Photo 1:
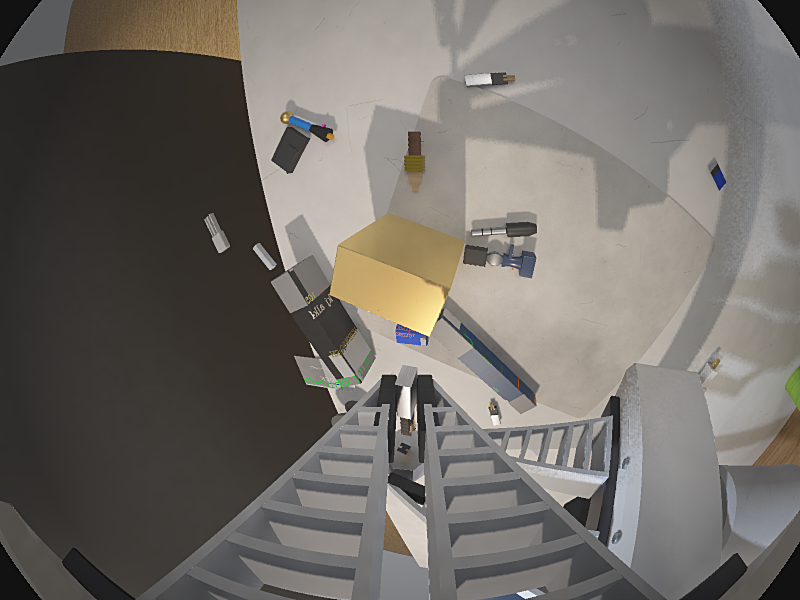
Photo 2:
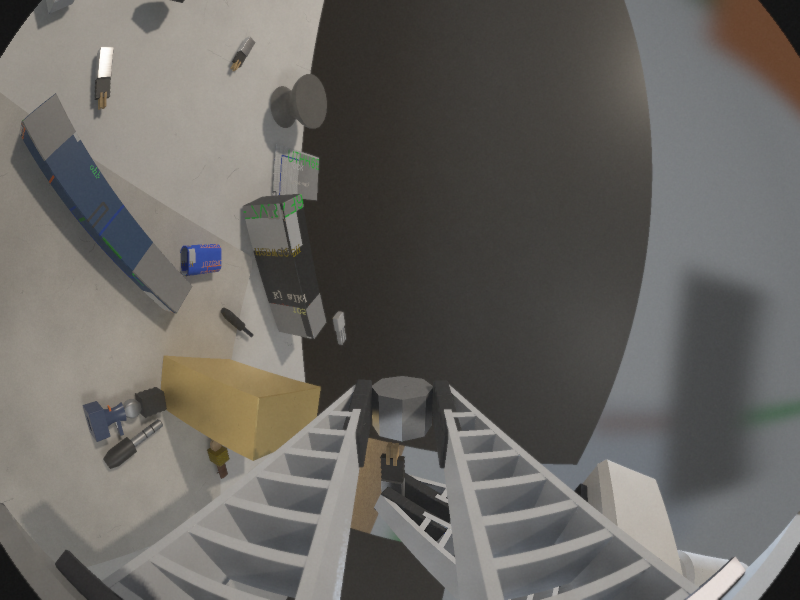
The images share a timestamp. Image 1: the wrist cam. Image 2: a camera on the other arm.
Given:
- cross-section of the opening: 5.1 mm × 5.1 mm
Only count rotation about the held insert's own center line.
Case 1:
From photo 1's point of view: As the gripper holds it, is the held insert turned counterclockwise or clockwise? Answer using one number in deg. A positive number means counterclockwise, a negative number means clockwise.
-16
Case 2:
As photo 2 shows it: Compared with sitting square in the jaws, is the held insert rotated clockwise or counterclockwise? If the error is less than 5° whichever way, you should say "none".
Counterclockwise
